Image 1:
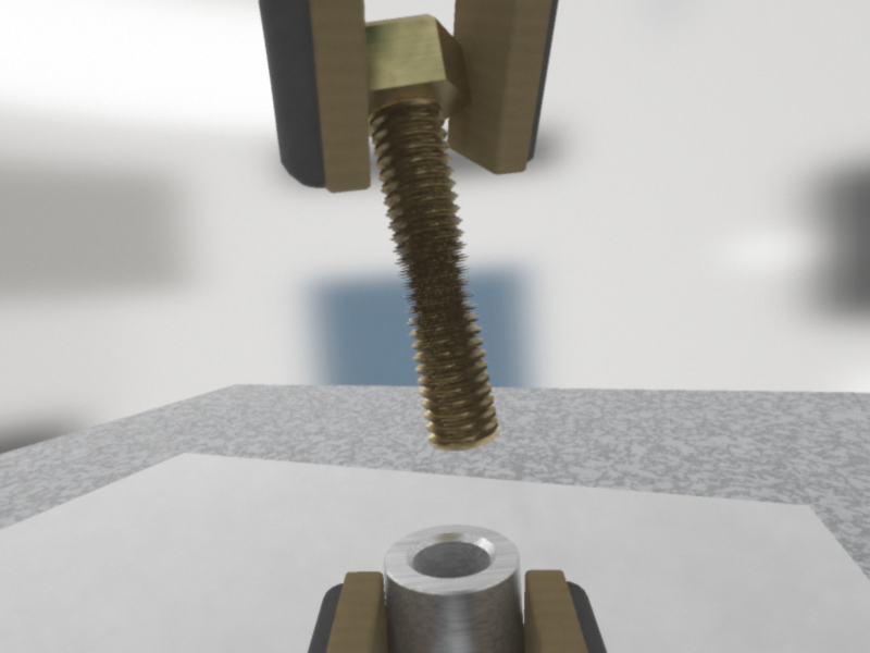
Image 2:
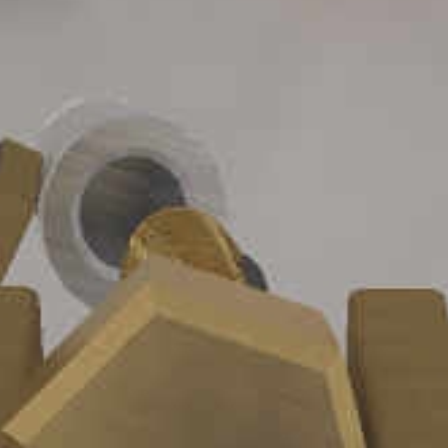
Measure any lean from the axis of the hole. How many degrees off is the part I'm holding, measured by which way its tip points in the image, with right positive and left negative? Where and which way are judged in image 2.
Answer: 8°
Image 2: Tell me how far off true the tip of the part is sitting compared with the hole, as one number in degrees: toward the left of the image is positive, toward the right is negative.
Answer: -8°
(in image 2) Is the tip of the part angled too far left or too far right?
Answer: Too far right
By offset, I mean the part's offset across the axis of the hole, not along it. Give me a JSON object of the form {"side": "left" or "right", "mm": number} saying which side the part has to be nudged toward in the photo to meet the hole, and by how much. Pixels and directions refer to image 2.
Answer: {"side": "left", "mm": 3.4}
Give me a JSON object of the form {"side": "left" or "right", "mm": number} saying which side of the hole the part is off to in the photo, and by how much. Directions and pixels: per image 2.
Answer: {"side": "right", "mm": 3.4}
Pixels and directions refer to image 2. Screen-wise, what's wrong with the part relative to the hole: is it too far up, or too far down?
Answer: It's too far down on the screen.
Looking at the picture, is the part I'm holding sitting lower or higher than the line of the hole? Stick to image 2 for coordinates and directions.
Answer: lower
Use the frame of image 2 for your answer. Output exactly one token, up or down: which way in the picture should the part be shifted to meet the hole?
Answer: up
